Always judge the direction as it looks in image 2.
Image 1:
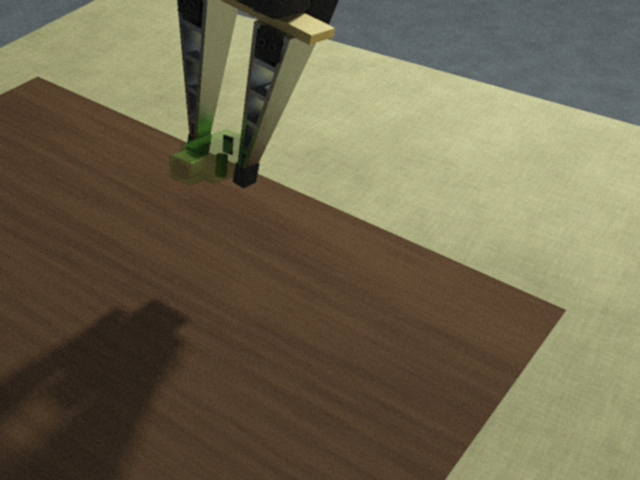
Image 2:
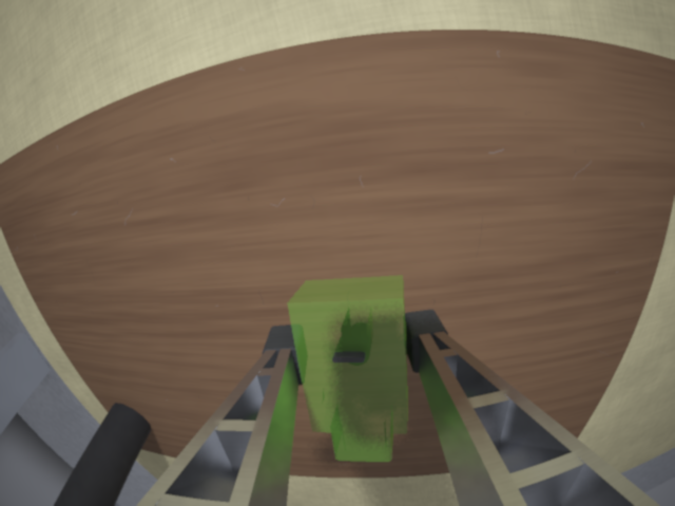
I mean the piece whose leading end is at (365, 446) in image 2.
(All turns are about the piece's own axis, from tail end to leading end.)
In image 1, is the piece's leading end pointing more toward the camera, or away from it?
Toward
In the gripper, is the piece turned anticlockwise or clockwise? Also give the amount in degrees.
Clockwise, 10°
